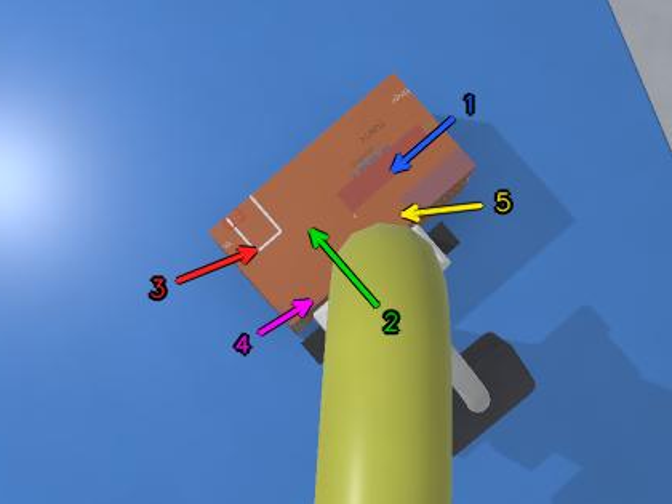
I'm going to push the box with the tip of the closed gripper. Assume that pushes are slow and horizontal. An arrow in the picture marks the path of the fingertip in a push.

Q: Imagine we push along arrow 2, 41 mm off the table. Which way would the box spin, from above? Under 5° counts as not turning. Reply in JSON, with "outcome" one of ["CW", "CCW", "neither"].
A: {"outcome": "CW"}
